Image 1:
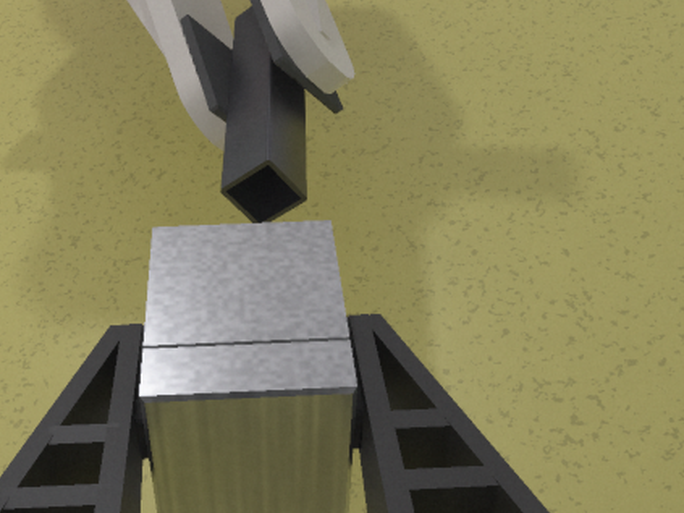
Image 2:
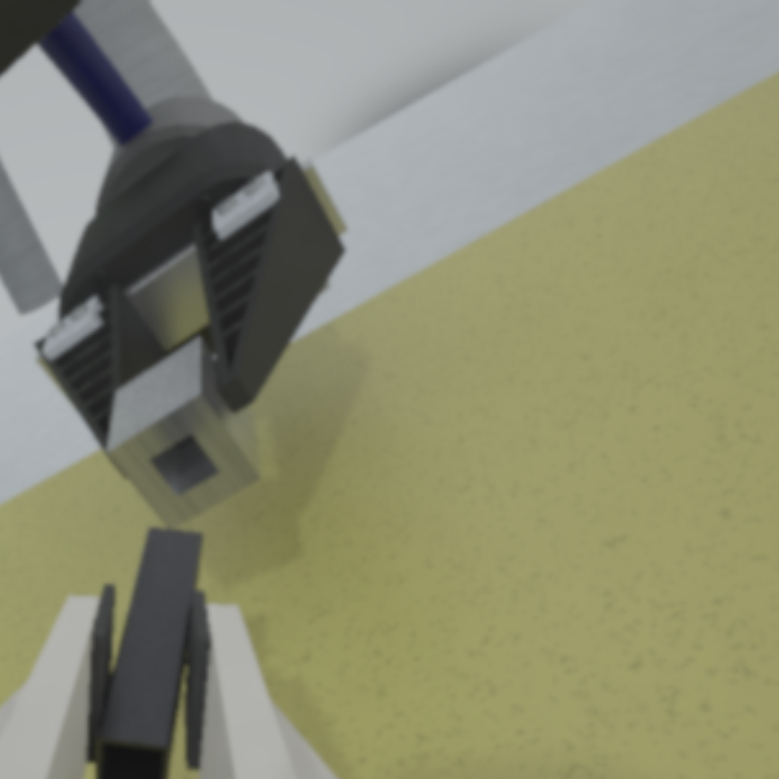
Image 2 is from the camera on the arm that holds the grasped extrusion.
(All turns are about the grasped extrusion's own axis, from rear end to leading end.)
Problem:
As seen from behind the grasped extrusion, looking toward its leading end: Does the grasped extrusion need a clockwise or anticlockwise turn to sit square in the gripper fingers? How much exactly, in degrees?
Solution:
0°
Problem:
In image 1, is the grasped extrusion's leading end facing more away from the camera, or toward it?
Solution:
toward
